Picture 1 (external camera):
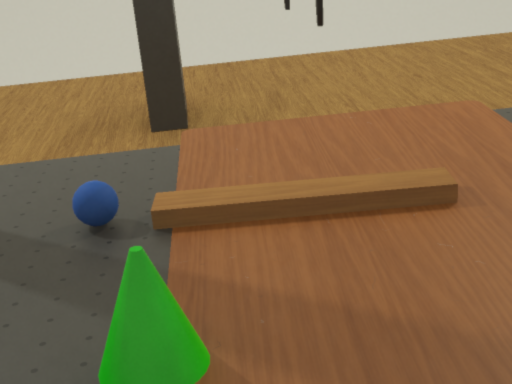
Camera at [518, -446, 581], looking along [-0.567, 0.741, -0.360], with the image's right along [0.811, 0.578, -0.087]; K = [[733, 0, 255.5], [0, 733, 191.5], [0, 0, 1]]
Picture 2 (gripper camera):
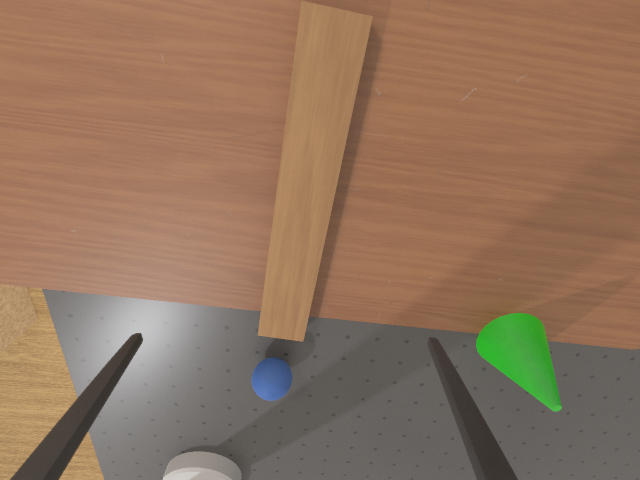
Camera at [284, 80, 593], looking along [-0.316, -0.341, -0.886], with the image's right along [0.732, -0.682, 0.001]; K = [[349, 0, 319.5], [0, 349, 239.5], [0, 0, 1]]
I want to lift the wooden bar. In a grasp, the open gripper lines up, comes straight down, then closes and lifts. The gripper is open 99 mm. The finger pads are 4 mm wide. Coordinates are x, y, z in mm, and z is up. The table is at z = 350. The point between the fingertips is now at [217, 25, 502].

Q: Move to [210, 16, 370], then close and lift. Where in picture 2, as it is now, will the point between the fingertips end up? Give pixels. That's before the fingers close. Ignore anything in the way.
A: [305, 214]

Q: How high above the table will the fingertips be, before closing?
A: 20 mm

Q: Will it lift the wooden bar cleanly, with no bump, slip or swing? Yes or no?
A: No
